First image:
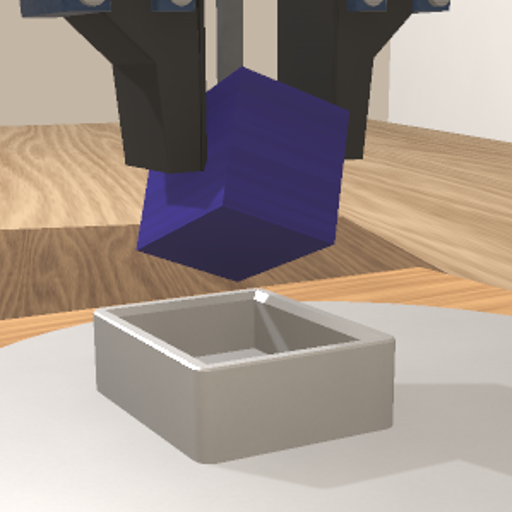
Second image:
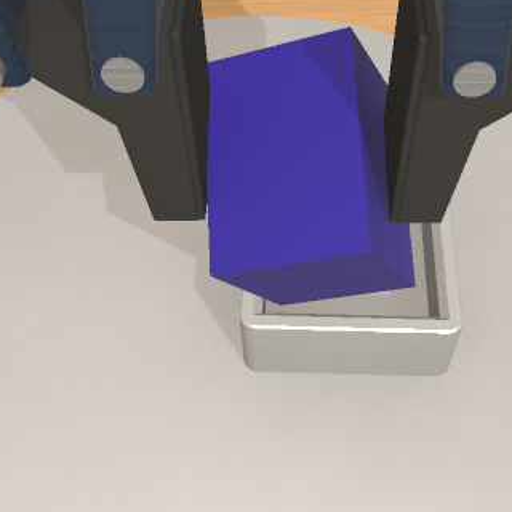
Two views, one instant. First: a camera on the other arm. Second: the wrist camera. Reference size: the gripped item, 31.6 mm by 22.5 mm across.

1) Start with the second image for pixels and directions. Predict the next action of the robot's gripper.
Tilt the gripped item's top 19° to the right and 25° away from the viewer, pivoting on its lower end. Shift the gripped item 6.4 mm away from the viewer. Then slide it straight in.
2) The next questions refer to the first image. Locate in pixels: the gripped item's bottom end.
[230, 247]
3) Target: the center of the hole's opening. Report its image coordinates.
[235, 322]
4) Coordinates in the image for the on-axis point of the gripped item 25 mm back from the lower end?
[248, 120]
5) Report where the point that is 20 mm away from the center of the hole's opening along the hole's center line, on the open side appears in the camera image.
[234, 208]
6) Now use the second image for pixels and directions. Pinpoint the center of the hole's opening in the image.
[350, 219]
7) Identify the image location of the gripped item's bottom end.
[338, 201]
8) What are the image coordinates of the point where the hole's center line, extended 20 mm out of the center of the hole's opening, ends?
[357, 141]
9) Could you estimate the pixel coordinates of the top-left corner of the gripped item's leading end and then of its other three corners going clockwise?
[270, 126], [396, 99], [415, 286], [280, 305]
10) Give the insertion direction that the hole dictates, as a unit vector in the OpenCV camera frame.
[-0.02, 0.60, 0.80]
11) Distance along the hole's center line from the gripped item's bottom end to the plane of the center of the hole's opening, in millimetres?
12.1 mm
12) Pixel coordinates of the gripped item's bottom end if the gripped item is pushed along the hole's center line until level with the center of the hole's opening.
[335, 246]
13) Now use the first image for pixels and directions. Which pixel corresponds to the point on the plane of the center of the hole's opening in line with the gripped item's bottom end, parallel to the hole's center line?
[231, 313]
